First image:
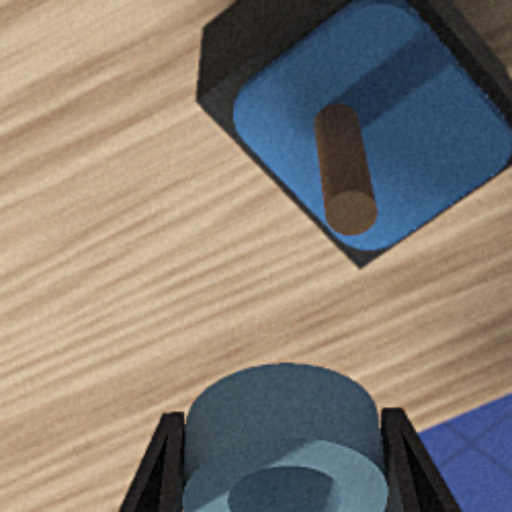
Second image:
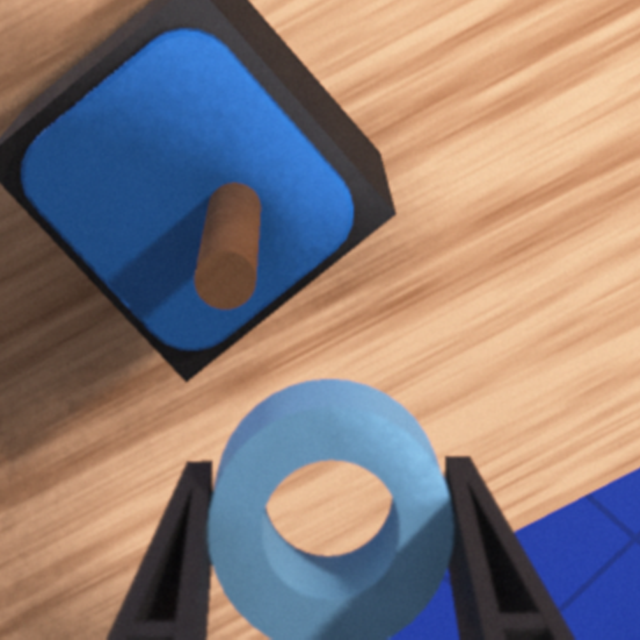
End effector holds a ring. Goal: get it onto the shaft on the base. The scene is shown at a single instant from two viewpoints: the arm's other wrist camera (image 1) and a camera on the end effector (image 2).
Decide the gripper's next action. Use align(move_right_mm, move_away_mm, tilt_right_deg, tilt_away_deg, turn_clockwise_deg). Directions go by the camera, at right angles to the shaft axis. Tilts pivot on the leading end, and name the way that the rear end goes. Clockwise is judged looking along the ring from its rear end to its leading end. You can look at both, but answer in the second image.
align(-14.8, -2.7, 1, 11, 0)
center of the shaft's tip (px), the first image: (351,213)
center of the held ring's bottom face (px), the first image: (282,423)
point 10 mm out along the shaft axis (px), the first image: (356,245)
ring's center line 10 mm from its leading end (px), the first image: (285,491)
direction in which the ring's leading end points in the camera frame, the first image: [-0.04, -0.57, 0.82]
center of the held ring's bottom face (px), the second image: (328,491)
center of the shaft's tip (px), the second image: (225,280)
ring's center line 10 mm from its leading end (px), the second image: (330,525)
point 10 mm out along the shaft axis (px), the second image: (221,306)
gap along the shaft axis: 55.6 mm
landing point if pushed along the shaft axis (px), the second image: (317,298)
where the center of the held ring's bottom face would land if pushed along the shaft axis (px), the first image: (273,200)
